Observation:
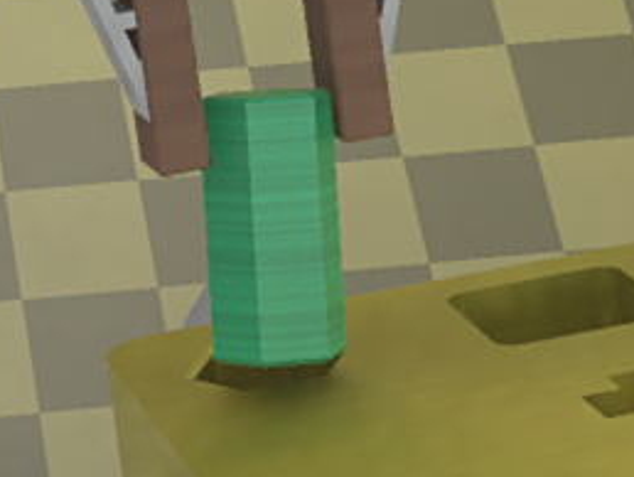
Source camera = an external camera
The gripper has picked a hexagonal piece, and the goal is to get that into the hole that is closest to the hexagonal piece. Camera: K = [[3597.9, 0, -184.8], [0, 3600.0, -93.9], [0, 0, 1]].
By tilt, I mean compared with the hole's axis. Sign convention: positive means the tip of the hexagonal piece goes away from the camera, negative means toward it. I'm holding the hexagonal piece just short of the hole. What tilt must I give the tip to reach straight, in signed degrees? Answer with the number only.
11
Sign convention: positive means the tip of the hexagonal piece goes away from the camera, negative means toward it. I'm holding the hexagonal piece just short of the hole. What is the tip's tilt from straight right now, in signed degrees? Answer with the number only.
-11
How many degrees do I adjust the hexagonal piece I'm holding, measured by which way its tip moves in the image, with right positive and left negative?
4°
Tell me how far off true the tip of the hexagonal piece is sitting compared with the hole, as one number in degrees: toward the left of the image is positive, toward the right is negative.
4°
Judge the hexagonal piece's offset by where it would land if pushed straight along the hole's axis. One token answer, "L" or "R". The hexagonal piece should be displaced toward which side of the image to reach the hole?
L
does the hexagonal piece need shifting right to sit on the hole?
no
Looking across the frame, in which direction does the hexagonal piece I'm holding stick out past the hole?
To the right.
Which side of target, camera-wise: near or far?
Near.
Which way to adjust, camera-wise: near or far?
Far.
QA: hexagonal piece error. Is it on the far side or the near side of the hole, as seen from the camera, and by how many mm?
Near side, 9.7 mm
